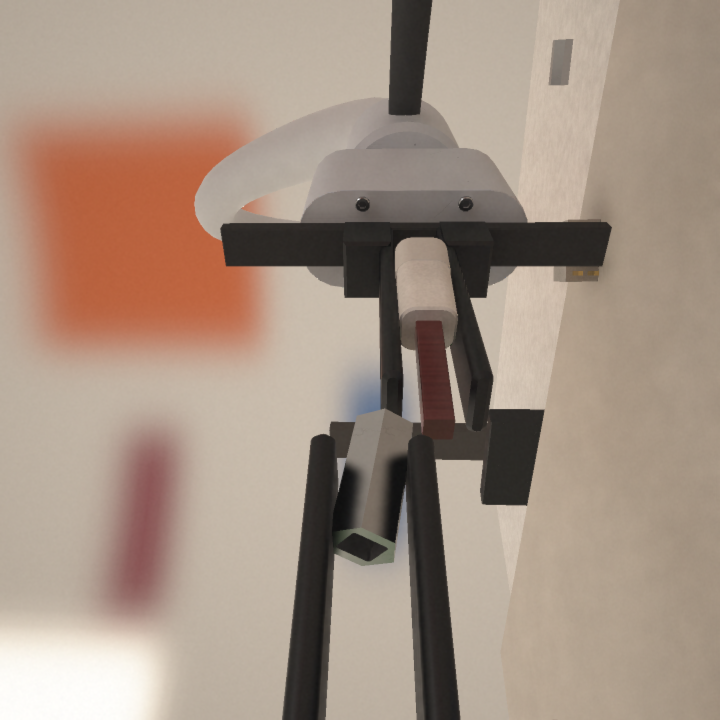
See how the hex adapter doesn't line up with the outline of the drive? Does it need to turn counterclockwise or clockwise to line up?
counterclockwise

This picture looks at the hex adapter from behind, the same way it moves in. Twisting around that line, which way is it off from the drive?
Clockwise.

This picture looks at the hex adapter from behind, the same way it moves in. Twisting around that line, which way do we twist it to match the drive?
Counterclockwise.

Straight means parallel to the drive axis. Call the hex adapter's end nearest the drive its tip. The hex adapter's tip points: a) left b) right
b

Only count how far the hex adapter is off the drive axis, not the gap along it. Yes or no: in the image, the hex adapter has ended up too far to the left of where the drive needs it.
Yes

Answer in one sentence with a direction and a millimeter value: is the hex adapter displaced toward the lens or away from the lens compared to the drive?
It is displaced 4.2 mm toward the lens.

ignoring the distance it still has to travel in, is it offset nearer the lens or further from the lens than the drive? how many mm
nearer the lens, 4.2 mm

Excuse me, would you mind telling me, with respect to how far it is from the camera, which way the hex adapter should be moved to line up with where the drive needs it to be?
Farther from the camera
